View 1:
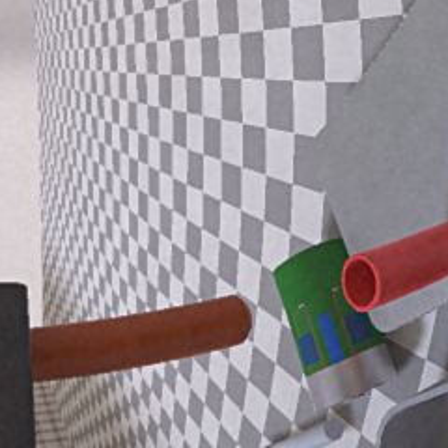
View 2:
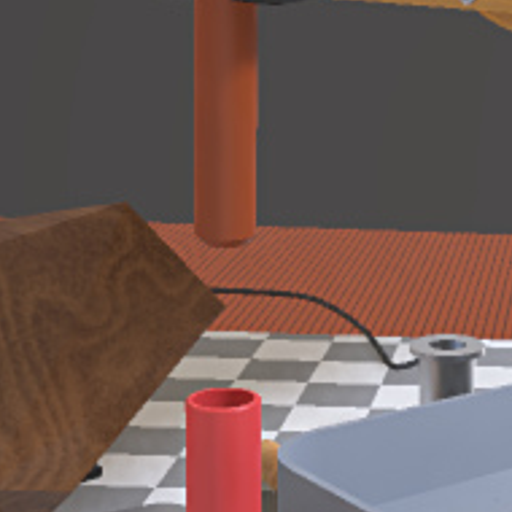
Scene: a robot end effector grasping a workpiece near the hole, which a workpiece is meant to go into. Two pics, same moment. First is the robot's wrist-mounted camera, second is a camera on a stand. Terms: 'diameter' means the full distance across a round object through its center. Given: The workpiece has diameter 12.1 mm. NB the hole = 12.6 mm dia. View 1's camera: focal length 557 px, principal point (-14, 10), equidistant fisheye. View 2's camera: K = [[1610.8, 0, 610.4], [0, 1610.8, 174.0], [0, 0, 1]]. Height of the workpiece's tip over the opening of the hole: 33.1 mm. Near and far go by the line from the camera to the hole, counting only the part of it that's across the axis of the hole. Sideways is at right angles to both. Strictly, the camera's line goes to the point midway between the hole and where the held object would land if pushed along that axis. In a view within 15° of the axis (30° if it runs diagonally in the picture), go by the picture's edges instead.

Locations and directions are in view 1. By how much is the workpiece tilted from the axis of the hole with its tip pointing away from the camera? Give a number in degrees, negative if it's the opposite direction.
0
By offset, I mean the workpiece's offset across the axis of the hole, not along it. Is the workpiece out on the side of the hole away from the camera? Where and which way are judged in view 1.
Yes
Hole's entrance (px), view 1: (359, 283)
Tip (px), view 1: (243, 317)
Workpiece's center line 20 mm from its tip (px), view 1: (161, 336)
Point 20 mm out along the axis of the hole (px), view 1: (296, 303)
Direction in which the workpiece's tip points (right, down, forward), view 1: [1.00, -0.04, 0.08]
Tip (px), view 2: (225, 243)
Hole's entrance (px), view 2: (223, 398)
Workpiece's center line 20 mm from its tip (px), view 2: (225, 145)
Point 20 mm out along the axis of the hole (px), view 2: (222, 303)
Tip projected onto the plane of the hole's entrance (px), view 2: (226, 401)
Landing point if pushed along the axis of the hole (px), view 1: (353, 284)
